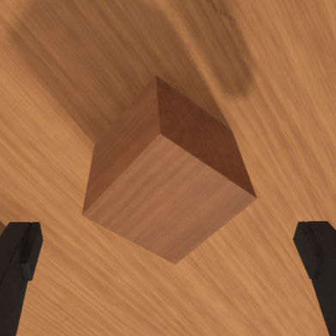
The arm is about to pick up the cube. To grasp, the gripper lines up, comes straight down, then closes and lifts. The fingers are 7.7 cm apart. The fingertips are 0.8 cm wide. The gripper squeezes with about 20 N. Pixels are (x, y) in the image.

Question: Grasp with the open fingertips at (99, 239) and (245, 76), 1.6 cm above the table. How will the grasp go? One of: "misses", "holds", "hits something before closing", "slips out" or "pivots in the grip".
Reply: holds
